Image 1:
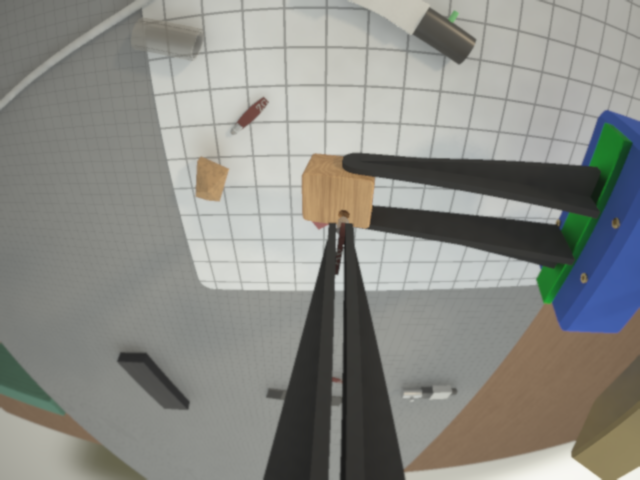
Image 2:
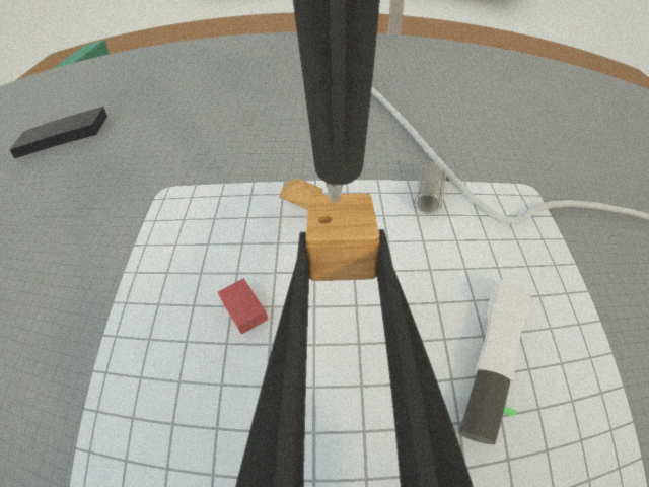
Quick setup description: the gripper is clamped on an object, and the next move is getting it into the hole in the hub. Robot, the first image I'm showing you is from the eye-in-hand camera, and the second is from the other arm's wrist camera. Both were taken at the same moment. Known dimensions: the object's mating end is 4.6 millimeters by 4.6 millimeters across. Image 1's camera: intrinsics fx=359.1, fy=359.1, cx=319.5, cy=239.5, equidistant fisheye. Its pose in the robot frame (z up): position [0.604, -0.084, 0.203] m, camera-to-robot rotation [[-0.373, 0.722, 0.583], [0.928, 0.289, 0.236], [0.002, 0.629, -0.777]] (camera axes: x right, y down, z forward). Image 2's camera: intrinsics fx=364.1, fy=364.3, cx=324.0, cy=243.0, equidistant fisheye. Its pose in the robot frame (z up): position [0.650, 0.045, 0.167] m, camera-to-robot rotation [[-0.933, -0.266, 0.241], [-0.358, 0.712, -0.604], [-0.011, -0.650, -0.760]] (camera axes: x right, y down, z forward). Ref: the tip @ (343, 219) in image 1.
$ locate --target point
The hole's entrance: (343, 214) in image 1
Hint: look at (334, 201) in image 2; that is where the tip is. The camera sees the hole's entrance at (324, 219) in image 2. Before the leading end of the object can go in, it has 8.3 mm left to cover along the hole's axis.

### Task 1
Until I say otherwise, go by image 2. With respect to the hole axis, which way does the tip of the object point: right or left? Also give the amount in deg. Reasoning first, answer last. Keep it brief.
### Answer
Tip at (334, 201)
10 mm back along its center line: (334, 176)
If it were straight, that would be at (334, 175)
The difference has a component of 0.3 px right
At about 3.03 px/mm, that's 0.3 / 3.03 = 0.1 mm
Its back end leans asin(0.1 / 10) = 1° that way, so its tip points left
Answer: left, 1°

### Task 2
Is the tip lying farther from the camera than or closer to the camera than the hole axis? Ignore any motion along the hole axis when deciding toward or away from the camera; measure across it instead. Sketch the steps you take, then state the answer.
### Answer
Image 2: tip at (334, 201), hole at (324, 219)
Image 1: tip at (343, 219), hole at (343, 214)
Let g be the gap along the axis, d the offset away from image 2's camera, and s the offset to the right in image 2
s ≈ 3.7 mm
In image 2 it looks 6.3 mm out along the axis: 0.83 g + 0.56 d - 0.01 s = 6.3
In image 1 it looks 0.4 mm across the axis (right is positive): -0.99 d - 0.16 s = 0.4
Solving: g = 8.3 mm, d = -1.0 mm
Answer: closer

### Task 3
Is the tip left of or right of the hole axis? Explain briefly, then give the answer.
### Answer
Tip at (334, 201), hole at (324, 219)
Gap along the axis ≈ 8.3 mm
Pushed straight in, it lands at (335, 220)
Its miss has a component of 10.4 px right
Scale that way ≈ 2.78 px/mm
Offset = 10.4 / 2.78 = 3.7 mm
Answer: right

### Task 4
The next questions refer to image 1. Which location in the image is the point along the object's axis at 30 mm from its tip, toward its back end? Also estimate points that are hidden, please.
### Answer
(337, 270)

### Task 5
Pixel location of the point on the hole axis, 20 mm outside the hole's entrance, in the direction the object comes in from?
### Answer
(336, 243)

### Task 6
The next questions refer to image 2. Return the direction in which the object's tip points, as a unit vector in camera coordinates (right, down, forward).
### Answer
[0.03, 0.74, 0.67]

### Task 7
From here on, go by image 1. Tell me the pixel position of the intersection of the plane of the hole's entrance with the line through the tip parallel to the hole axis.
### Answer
(346, 208)

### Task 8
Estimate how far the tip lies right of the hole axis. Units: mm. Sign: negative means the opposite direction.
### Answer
0.4
